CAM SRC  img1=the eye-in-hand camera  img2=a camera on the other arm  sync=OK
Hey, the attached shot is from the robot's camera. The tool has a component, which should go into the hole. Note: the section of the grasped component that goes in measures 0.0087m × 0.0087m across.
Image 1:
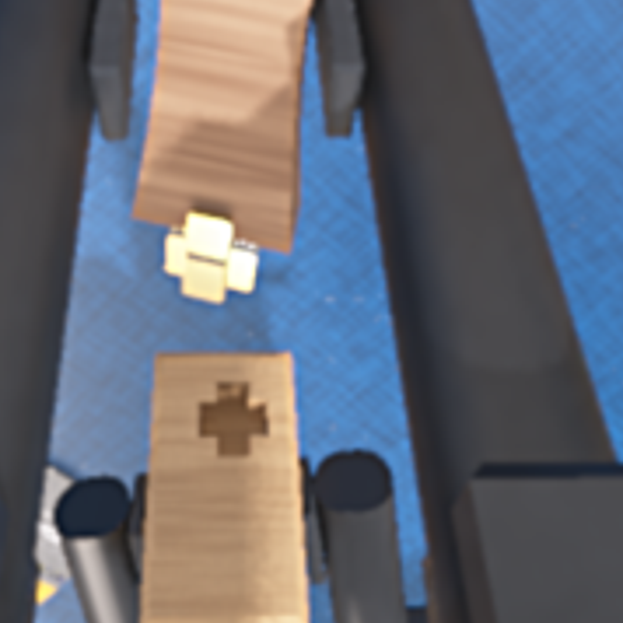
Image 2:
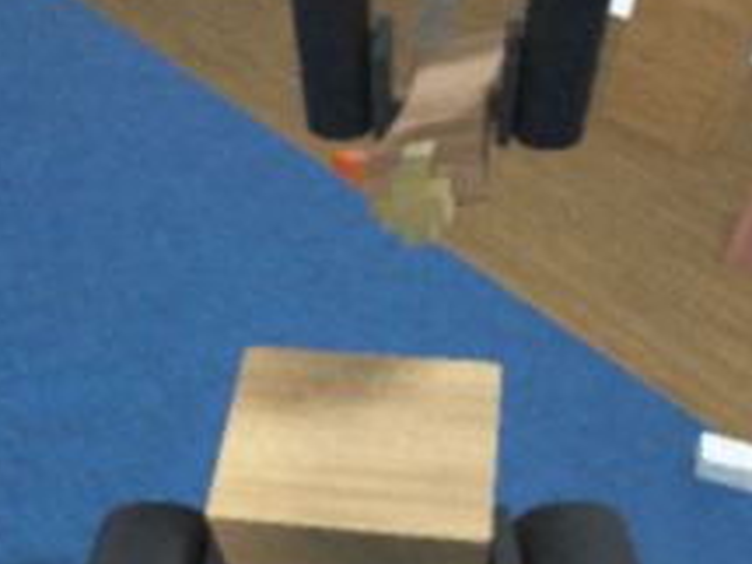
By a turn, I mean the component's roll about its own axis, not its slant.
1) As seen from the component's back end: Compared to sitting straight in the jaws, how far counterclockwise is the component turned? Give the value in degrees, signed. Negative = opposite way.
-13.2
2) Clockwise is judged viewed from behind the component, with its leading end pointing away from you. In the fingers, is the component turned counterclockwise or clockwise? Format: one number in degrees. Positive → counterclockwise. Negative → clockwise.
-13.2
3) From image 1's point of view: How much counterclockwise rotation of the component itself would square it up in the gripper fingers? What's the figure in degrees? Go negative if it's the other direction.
13.2
